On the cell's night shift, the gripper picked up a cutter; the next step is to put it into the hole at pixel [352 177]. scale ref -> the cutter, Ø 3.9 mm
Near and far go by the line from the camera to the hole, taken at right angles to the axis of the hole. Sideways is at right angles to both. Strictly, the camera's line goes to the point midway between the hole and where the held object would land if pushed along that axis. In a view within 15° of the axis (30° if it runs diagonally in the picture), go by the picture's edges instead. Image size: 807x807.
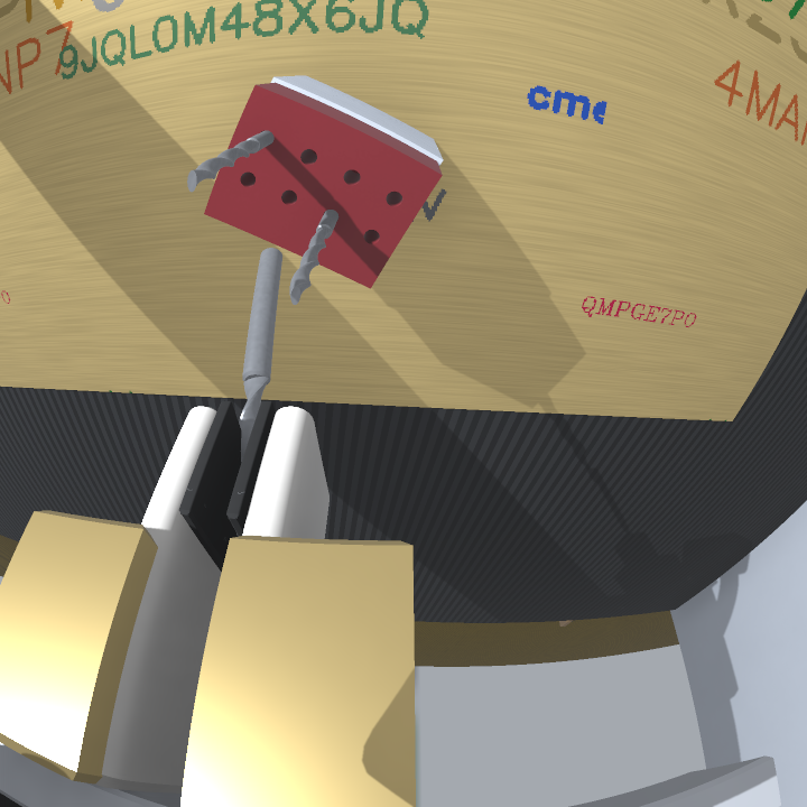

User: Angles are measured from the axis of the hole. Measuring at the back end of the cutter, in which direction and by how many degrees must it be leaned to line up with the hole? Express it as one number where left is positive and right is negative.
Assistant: +14°

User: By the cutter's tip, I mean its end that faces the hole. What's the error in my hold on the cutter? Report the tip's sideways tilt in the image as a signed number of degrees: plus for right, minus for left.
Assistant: -14°

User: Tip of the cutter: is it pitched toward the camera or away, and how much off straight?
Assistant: Toward, 10°

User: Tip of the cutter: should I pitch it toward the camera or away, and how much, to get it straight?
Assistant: Away, 10°

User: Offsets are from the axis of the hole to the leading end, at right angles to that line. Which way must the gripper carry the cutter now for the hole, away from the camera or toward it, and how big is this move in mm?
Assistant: Toward the camera, 8.0 mm.

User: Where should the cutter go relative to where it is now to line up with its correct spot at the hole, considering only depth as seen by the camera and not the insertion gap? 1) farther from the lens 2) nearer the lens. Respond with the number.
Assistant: 2

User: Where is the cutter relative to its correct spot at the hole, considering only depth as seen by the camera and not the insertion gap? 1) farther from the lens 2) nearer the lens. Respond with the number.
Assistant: 1

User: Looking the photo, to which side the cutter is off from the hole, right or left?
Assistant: Left
